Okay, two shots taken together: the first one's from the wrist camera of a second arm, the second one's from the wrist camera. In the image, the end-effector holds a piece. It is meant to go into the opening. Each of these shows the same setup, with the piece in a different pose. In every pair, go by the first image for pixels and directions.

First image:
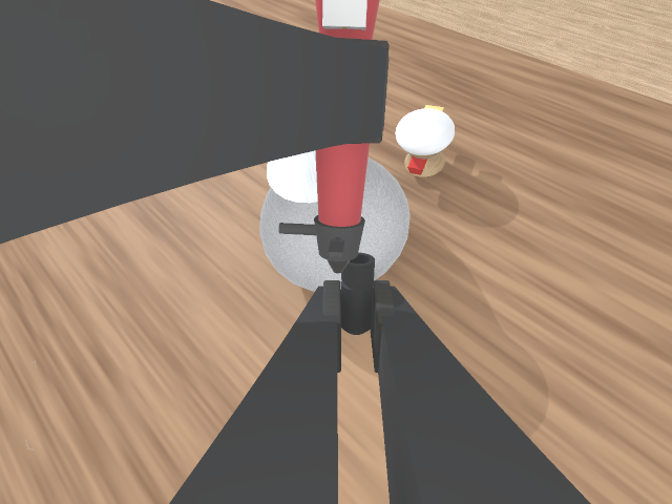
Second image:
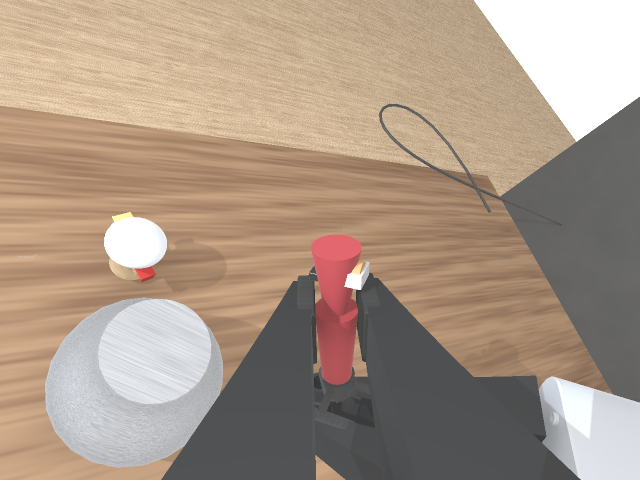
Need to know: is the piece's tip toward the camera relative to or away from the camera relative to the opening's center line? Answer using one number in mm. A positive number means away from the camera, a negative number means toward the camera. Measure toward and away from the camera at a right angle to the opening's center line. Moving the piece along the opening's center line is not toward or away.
-9
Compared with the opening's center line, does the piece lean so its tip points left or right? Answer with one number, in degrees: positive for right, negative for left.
-1
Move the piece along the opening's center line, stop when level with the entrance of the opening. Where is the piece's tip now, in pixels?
[337, 272]
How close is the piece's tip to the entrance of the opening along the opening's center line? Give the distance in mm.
0 mm

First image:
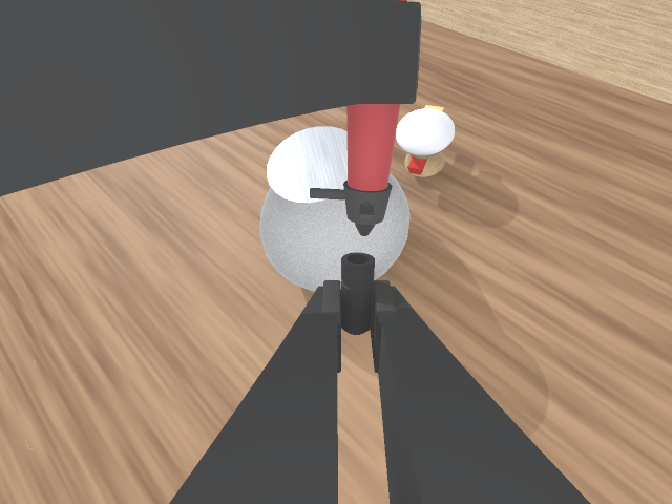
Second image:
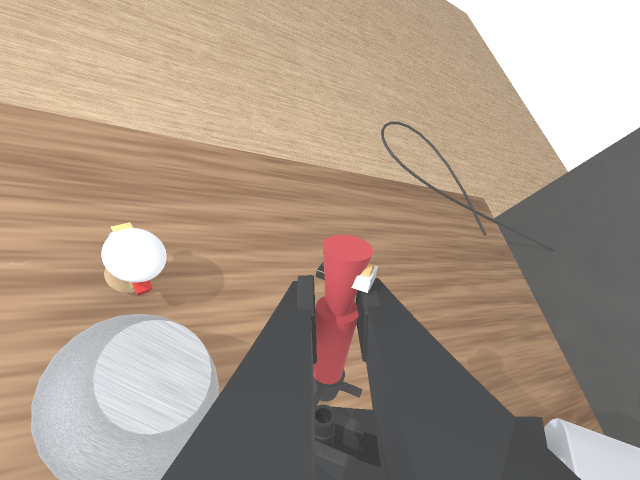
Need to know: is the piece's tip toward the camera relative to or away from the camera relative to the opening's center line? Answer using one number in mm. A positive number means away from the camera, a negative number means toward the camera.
1
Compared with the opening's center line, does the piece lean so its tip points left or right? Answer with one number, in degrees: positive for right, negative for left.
-2
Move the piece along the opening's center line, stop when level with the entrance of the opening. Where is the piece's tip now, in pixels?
[363, 257]
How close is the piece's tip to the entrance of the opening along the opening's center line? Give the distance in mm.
7 mm

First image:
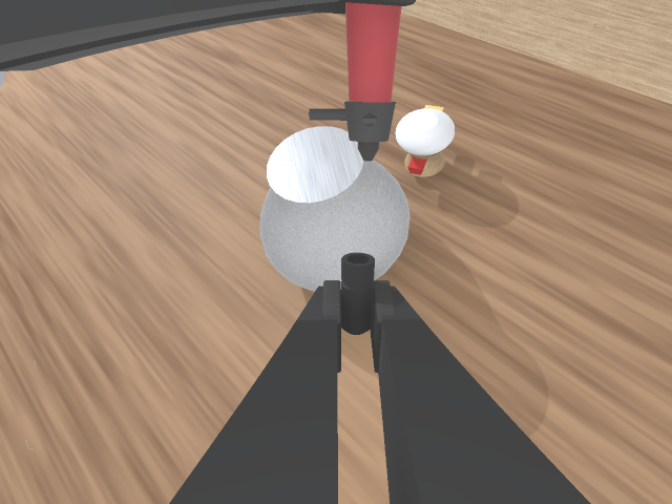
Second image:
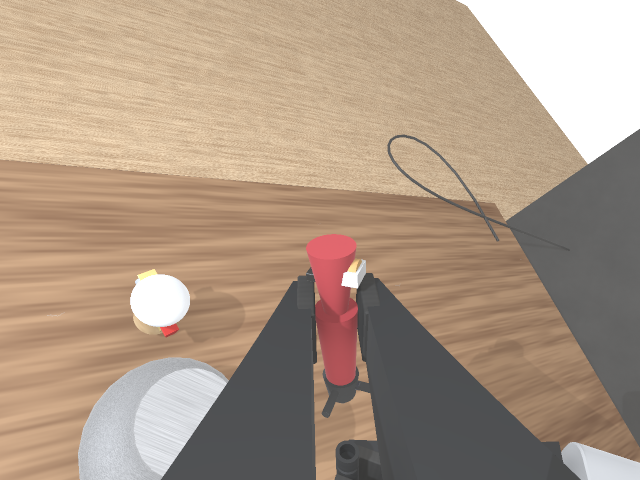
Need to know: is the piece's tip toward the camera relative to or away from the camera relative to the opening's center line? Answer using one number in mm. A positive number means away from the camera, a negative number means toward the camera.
2
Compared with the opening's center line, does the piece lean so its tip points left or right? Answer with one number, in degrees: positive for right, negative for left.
0
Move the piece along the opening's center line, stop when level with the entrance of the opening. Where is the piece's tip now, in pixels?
[364, 256]
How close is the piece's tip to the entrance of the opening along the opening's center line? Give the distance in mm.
28 mm

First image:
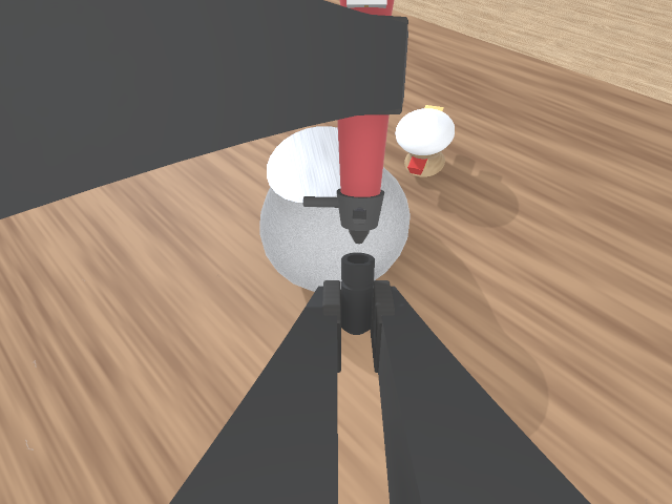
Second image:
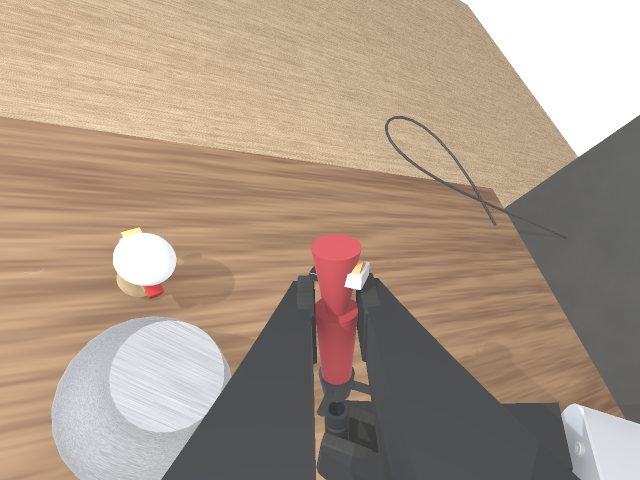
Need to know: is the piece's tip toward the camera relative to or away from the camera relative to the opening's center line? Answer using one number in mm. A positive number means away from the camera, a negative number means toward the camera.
0
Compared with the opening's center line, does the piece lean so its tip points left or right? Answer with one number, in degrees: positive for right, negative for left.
0
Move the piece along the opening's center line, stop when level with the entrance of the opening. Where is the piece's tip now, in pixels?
[358, 259]
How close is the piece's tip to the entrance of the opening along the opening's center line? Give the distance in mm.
5 mm
